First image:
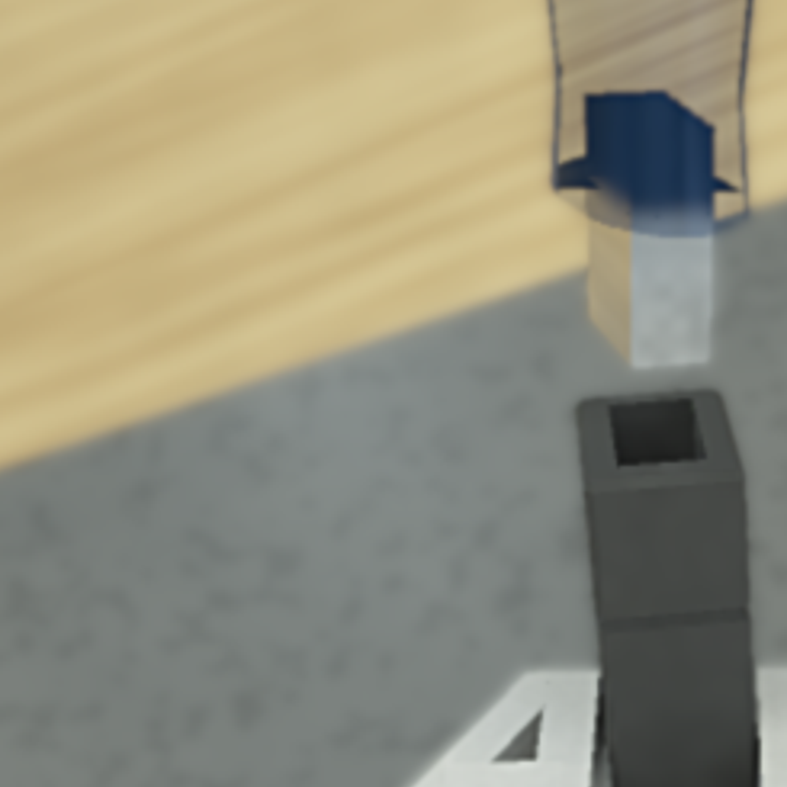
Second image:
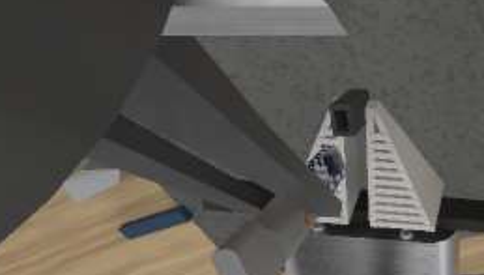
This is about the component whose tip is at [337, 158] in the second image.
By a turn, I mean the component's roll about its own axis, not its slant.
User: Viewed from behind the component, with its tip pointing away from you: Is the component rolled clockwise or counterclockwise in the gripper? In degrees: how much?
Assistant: 13 degrees counterclockwise
